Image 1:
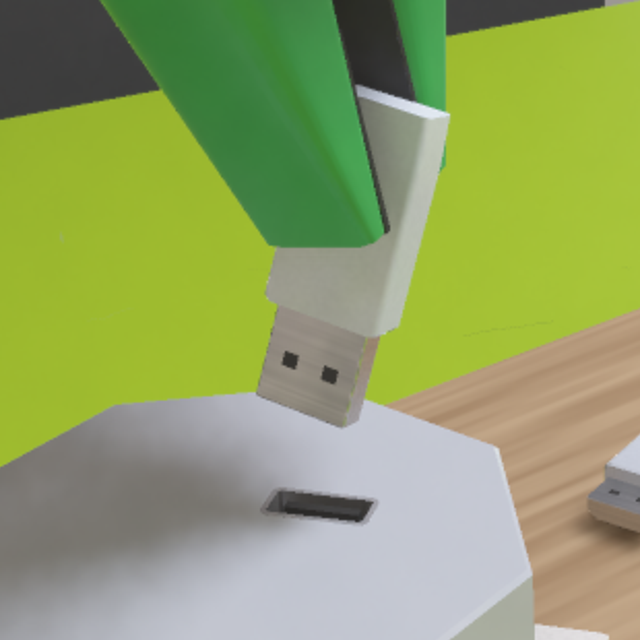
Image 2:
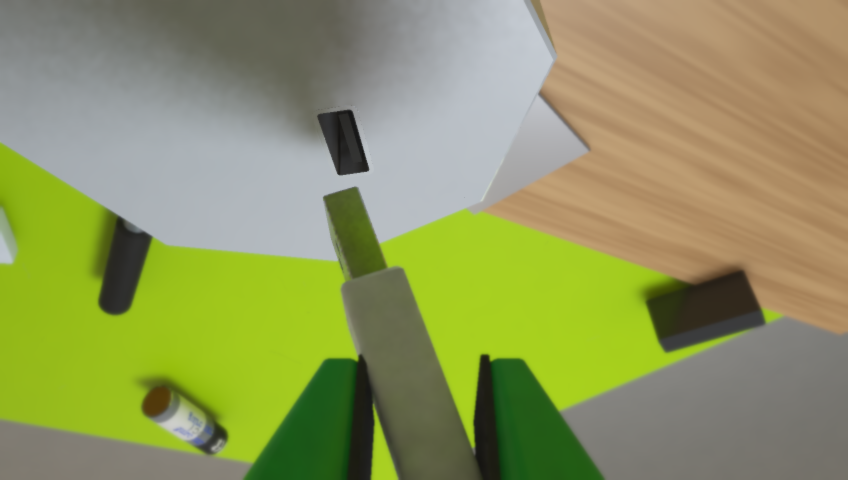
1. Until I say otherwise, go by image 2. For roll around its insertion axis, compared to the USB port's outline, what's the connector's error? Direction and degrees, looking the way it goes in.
Clockwise 7.3°
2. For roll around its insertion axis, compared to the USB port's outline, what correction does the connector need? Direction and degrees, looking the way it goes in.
Counterclockwise 7.3°
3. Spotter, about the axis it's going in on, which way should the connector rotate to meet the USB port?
Counterclockwise
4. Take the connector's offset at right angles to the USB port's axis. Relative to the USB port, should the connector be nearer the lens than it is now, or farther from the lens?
Farther
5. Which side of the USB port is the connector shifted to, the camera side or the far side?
The camera side, 0.7 mm.
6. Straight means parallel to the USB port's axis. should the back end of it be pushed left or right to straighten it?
left
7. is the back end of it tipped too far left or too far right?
right
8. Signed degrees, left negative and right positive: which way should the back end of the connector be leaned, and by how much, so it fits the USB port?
-17.3°
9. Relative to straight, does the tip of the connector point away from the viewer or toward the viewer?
toward
